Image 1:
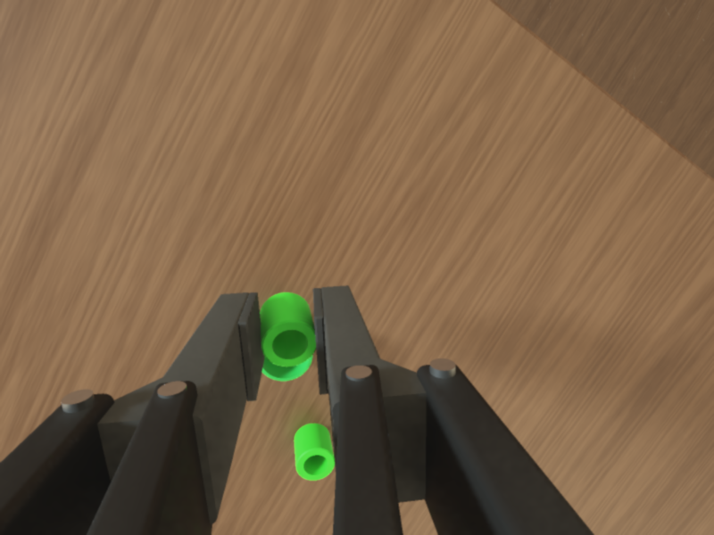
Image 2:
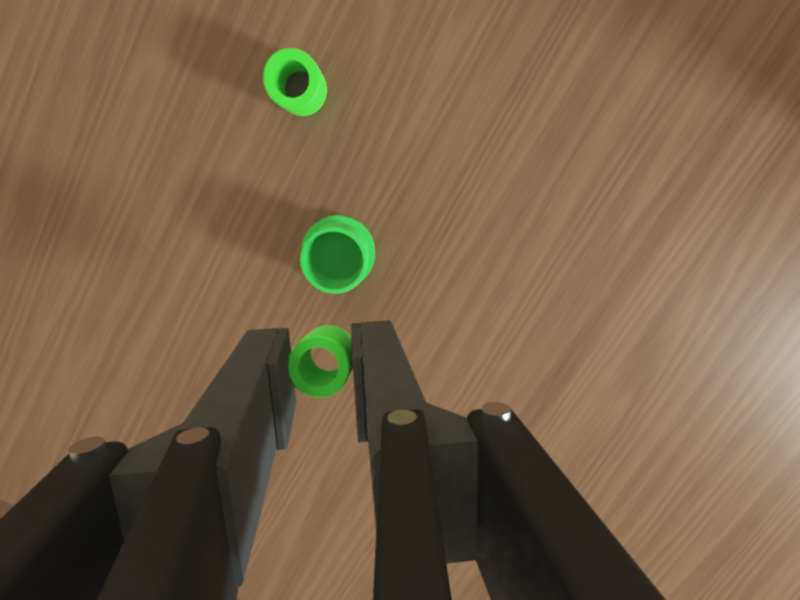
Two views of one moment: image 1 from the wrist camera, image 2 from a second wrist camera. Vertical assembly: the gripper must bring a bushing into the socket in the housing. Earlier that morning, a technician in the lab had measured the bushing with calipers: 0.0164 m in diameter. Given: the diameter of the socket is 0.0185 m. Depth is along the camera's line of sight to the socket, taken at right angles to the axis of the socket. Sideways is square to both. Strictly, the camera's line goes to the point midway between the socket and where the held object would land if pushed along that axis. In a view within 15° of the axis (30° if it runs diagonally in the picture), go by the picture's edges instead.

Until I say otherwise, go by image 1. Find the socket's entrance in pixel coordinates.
[285, 356]
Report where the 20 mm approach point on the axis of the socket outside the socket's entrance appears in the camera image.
[286, 385]
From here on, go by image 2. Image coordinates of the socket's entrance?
[333, 260]
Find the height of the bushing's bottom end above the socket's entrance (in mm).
16.9 mm
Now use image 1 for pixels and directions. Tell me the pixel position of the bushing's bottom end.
[285, 314]
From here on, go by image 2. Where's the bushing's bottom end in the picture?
[328, 353]
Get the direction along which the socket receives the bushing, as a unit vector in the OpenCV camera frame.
[-0.04, -0.25, 0.97]
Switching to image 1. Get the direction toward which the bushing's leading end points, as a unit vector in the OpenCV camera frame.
[-0.23, -0.42, 0.88]
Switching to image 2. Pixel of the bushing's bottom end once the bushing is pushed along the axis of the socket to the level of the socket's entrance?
[334, 334]
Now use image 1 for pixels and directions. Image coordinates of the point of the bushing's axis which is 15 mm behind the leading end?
[289, 340]
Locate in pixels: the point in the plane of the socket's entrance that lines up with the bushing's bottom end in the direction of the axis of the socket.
[284, 296]
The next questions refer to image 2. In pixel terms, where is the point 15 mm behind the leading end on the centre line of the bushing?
[319, 365]
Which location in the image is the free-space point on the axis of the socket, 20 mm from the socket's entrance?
[326, 273]
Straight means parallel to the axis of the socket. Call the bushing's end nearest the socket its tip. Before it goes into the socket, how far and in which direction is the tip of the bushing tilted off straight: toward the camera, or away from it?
7° away from the camera
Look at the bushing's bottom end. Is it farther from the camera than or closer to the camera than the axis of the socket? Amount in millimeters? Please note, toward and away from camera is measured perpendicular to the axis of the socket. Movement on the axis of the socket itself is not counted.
Farther, 22.8 mm
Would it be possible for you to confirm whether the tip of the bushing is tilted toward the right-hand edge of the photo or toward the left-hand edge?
It is tilted toward the right-hand edge.
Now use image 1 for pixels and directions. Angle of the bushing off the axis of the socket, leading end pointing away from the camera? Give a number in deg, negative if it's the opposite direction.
-9
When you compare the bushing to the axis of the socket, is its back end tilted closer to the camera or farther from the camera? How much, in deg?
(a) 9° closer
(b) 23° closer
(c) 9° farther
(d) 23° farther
c
